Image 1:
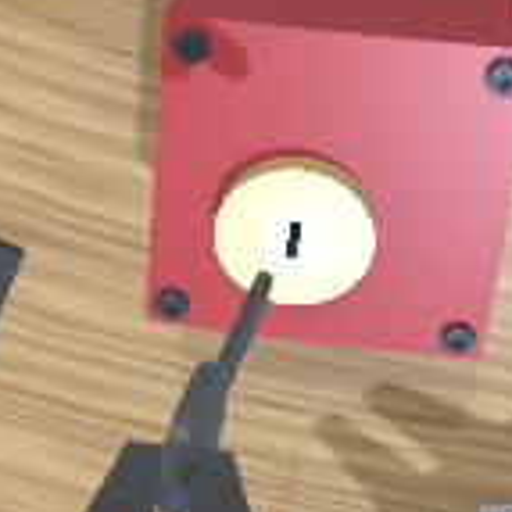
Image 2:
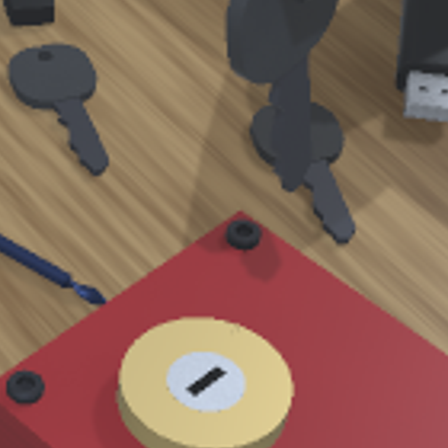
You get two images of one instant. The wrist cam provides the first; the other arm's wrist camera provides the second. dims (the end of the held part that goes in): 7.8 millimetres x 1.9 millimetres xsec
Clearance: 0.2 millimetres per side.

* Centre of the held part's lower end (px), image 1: (267, 277)
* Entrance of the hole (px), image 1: (293, 239)
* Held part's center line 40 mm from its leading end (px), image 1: (185, 456)
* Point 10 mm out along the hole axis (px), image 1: (287, 267)
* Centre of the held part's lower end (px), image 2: (291, 186)
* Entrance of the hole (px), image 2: (206, 381)
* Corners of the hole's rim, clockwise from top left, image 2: (185, 389), (217, 365), (226, 373), (194, 397)
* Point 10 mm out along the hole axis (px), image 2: (214, 344)
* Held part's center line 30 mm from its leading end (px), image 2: (285, 41)
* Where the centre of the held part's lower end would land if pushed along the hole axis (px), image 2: (255, 335)
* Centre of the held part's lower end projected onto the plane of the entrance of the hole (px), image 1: (293, 172)
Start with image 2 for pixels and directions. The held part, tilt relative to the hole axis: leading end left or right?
Right
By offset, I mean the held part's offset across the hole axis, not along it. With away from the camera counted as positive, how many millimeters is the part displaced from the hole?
13.1 mm
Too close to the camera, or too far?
Too far.
